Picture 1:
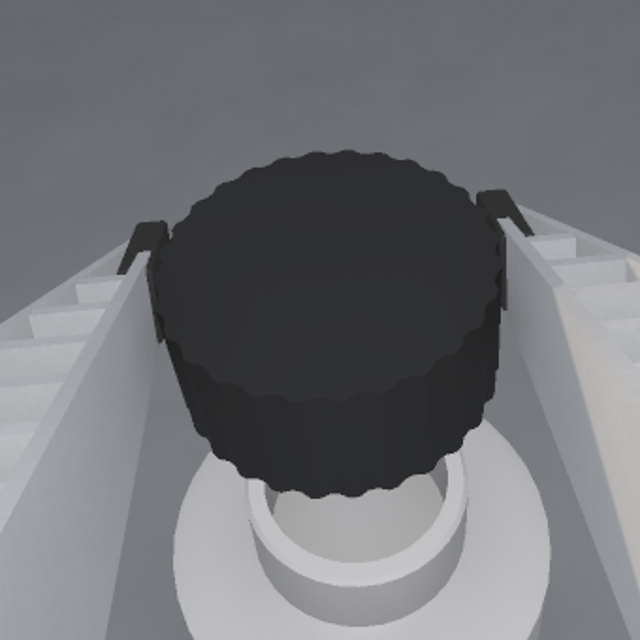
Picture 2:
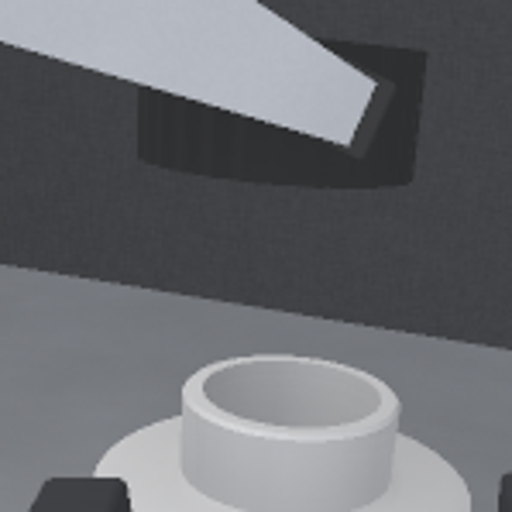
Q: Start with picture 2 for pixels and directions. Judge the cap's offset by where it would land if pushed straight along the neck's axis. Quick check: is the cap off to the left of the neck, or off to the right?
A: It's off to the left.
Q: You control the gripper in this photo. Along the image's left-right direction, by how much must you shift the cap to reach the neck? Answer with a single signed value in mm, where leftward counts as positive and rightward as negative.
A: -6 mm
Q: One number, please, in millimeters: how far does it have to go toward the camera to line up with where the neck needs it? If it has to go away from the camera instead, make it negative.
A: +1 mm
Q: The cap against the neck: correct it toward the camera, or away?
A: toward the camera
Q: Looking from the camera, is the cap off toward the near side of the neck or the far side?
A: Far side
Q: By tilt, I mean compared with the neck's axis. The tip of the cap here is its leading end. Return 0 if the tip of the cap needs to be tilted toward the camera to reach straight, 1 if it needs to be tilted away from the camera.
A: 1
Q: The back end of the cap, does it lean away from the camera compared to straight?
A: Yes
